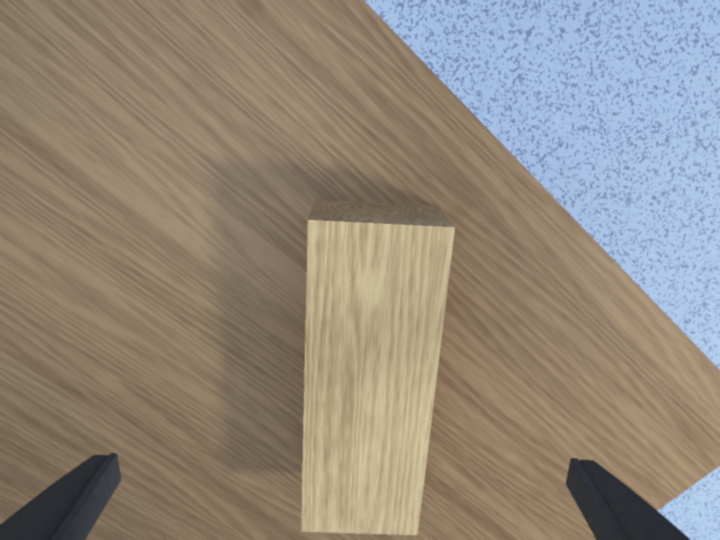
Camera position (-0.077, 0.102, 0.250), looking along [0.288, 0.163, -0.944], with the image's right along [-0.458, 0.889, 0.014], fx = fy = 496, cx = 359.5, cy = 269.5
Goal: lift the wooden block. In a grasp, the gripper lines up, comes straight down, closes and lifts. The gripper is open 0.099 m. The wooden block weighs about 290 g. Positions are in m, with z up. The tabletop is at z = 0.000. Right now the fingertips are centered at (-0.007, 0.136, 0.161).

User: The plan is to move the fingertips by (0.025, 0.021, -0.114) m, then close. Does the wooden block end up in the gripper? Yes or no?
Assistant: No
